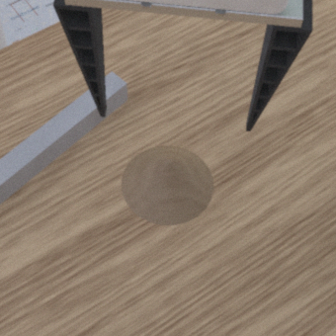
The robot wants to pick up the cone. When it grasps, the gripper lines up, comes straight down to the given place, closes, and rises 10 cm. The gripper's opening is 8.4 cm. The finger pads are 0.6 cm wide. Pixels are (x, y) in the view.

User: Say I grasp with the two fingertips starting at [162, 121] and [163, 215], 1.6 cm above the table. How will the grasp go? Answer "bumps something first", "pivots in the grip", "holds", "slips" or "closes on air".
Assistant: slips
